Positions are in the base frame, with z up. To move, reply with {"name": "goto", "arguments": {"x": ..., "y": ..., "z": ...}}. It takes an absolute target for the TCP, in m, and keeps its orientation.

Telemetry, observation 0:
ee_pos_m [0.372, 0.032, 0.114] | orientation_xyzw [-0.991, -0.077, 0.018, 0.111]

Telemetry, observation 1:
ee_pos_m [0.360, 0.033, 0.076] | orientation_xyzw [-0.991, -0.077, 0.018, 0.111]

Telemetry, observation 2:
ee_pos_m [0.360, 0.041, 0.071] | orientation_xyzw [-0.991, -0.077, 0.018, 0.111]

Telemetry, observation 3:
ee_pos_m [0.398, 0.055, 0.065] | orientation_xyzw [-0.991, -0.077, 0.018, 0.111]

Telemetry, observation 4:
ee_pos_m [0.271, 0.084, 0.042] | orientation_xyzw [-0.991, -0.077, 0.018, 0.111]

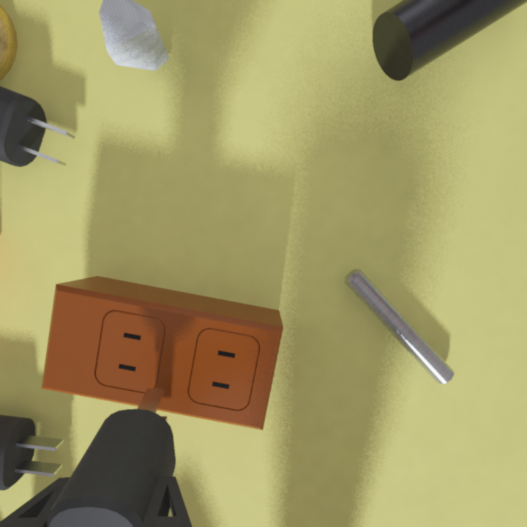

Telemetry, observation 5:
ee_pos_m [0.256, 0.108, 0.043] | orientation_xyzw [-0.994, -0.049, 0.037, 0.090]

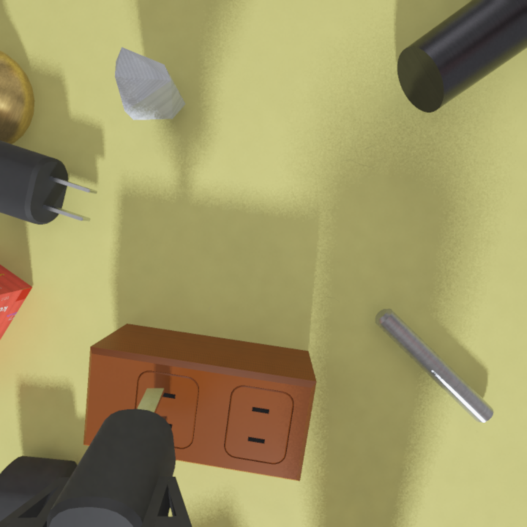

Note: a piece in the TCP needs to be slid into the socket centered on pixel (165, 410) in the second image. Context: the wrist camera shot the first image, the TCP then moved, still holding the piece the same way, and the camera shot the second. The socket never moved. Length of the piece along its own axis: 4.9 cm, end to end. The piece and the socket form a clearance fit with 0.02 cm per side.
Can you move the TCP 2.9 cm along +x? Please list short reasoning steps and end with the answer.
Now at [0.256, 0.108, 0.043]
Move by [0.029, 0.000, 0.000]
x: 0.256 + 0.029 = 0.285
y: 0.108 + 0.000 = 0.108
z: 0.043 + 0.000 = 0.043
Answer: {"name": "goto", "arguments": {"x": 0.285, "y": 0.108, "z": 0.043}}
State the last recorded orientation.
[-0.994, -0.049, 0.037, 0.090]
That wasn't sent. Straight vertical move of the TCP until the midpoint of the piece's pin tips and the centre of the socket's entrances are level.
{"name": "goto", "arguments": {"x": 0.256, "y": 0.108, "z": 0.038}}
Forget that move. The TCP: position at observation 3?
[0.398, 0.055, 0.065]
